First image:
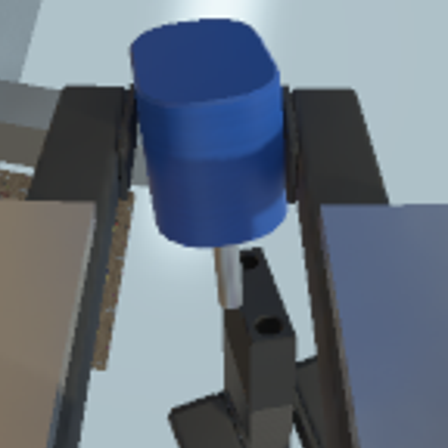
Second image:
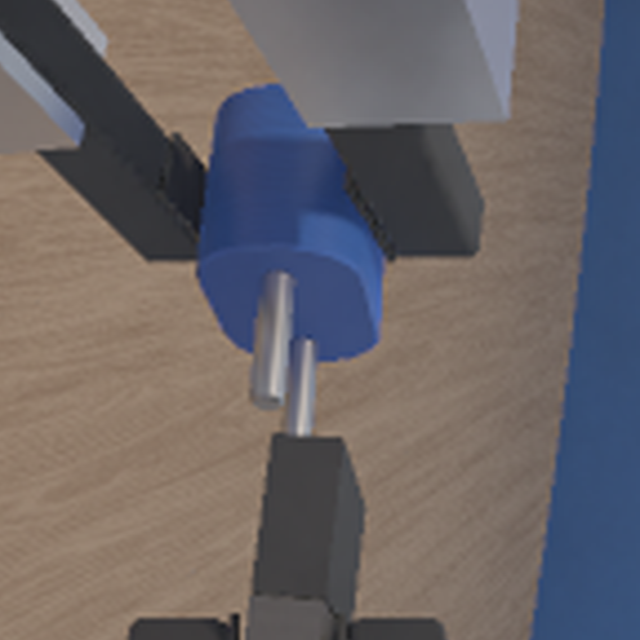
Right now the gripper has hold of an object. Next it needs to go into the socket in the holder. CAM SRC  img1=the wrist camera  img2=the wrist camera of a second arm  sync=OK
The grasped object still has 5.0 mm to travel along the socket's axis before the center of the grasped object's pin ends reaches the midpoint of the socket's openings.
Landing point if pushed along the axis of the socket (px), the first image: (222, 291)
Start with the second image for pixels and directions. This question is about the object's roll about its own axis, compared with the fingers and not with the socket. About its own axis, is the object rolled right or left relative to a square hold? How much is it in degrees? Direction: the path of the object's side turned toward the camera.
9 deg right
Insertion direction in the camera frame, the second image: [-0.12, 0.97, -0.22]
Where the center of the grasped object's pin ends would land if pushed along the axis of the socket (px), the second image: (275, 471)
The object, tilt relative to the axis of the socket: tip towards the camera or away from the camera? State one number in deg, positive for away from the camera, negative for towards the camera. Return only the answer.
-3
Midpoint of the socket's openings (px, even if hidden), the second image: (323, 470)
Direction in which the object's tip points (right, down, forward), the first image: [0.10, 0.91, 0.40]
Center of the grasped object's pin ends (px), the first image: (222, 271)
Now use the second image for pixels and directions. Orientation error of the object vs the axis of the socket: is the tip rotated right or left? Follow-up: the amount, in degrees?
3 deg right
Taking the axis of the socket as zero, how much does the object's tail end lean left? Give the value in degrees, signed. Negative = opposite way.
3
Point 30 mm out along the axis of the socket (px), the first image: (257, 159)
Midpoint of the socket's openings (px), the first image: (256, 291)
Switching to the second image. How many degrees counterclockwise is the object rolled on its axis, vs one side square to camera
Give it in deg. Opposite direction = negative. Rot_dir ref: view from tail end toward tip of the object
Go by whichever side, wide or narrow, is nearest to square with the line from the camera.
-12
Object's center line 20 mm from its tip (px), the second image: (292, 296)
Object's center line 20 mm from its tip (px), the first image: (213, 181)
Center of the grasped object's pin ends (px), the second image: (280, 434)
